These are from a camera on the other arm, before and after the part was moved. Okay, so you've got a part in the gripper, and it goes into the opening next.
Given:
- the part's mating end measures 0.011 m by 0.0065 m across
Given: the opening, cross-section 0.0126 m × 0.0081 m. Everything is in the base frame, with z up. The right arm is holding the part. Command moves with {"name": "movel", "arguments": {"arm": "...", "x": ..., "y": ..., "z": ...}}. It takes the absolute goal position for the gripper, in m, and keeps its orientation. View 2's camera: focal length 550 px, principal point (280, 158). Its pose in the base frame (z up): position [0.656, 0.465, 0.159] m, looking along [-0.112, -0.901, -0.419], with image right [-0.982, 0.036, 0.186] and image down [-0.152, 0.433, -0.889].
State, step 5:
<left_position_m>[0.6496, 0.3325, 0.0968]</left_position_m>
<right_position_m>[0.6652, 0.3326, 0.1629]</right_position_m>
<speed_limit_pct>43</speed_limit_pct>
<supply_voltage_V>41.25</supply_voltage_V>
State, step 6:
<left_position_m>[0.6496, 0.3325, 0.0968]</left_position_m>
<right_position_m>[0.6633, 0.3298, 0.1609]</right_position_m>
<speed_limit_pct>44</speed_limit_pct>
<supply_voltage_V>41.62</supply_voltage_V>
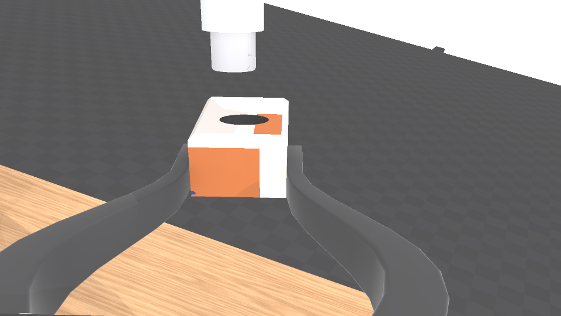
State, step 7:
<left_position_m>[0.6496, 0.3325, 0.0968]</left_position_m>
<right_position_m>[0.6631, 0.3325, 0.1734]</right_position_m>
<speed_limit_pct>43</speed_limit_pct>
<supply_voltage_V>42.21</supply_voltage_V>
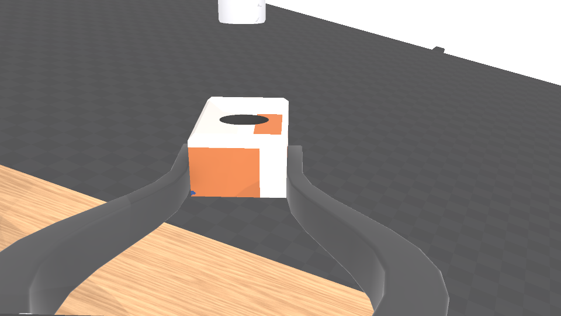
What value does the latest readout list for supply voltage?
42.21 V
